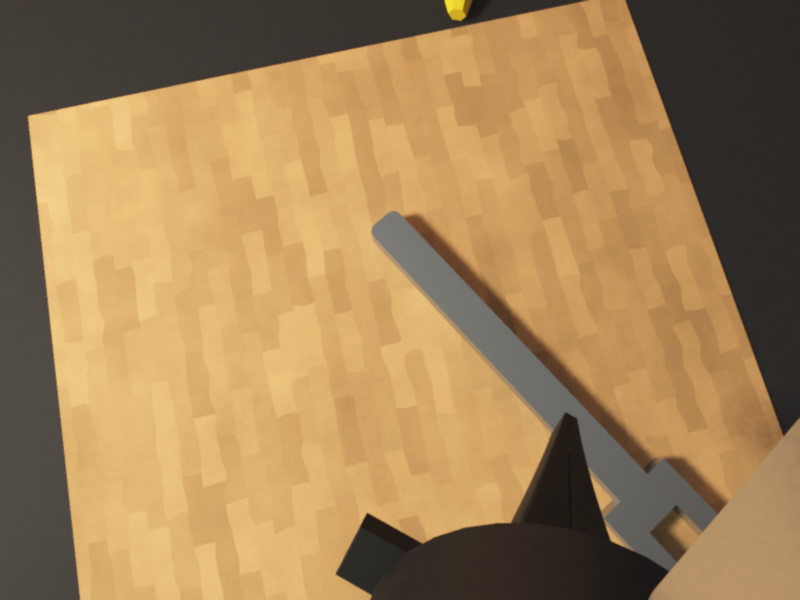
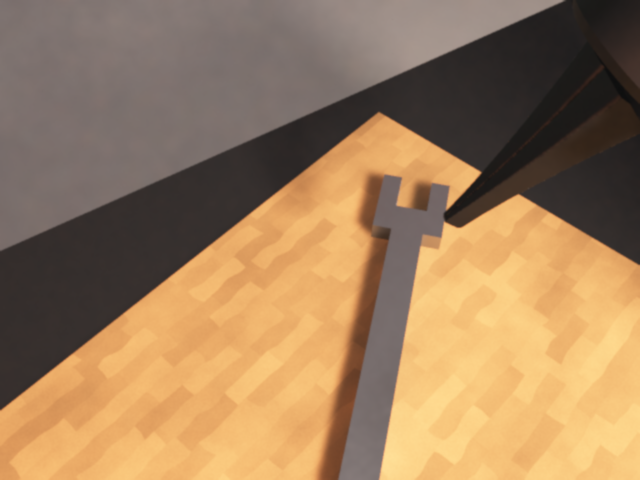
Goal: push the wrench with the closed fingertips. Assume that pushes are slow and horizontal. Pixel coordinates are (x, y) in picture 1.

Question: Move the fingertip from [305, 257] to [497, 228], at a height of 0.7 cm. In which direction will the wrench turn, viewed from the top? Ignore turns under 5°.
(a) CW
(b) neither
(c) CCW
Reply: a
